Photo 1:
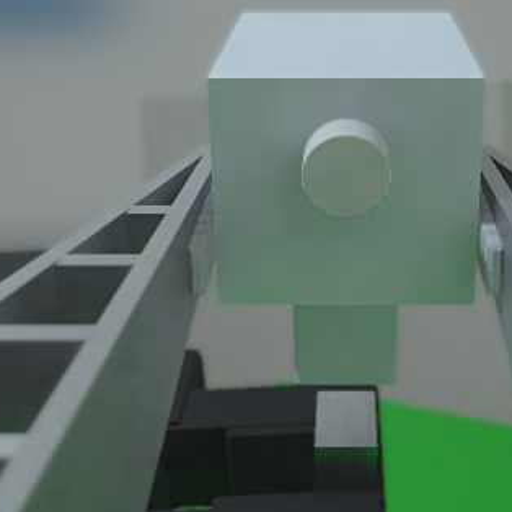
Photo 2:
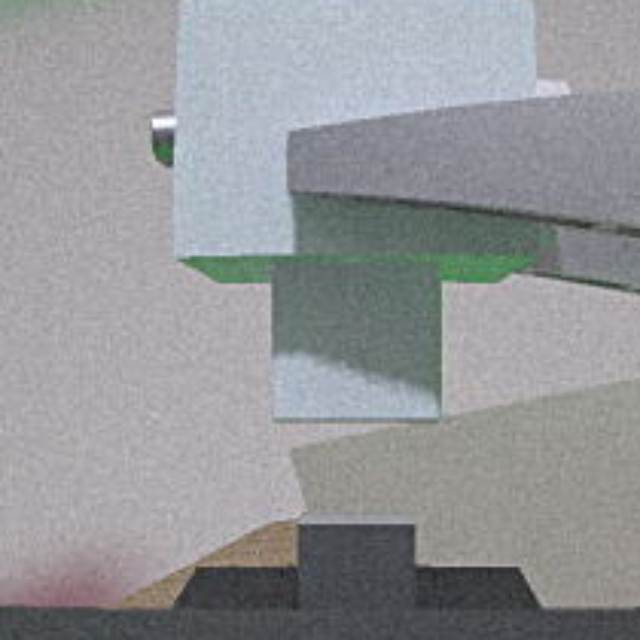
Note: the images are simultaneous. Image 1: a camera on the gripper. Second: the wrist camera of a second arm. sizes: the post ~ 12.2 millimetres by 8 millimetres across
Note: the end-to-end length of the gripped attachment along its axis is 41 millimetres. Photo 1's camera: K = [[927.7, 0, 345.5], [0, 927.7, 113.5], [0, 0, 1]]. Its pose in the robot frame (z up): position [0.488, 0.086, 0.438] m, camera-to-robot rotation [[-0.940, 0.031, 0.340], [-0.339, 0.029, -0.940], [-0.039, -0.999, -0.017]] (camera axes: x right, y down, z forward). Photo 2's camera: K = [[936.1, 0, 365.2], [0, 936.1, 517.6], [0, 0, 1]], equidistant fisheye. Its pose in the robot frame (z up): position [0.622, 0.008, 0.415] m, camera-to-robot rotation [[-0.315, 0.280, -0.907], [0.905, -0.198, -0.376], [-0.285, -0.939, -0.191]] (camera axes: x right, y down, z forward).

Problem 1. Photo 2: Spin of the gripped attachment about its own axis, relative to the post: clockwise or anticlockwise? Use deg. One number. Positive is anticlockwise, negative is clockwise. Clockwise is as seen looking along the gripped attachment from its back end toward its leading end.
0
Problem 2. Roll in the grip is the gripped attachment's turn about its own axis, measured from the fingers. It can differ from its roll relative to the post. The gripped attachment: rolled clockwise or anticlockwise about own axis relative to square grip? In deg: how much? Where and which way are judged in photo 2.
0 degrees
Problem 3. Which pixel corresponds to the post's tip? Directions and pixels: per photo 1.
(346, 417)
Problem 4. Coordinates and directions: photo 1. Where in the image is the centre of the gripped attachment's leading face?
(346, 348)
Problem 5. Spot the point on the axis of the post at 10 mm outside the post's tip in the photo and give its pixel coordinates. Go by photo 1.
(346, 352)
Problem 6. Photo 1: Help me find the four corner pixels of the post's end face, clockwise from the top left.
(317, 390), (374, 390), (377, 447), (314, 447)
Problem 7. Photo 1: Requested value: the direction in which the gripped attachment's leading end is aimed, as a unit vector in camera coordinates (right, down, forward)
[0.00, 0.95, 0.30]
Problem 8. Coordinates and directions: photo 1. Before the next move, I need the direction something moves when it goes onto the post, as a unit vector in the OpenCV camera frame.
[0.00, 0.95, 0.30]
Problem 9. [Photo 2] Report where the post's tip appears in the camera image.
(357, 517)
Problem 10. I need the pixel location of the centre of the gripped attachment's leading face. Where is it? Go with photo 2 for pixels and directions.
(357, 418)
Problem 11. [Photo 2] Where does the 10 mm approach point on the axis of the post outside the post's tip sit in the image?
(357, 424)
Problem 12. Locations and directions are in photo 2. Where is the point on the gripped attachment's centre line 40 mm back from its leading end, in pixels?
(357, 51)
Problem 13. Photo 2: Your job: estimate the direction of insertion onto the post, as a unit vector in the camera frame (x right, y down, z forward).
[0.00, 0.99, 0.16]
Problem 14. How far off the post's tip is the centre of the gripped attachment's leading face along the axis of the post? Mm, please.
11 mm
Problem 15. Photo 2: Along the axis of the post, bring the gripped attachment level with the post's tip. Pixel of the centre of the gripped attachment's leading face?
(357, 517)
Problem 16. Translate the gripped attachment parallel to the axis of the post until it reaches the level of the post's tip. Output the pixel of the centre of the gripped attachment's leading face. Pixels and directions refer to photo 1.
(346, 417)
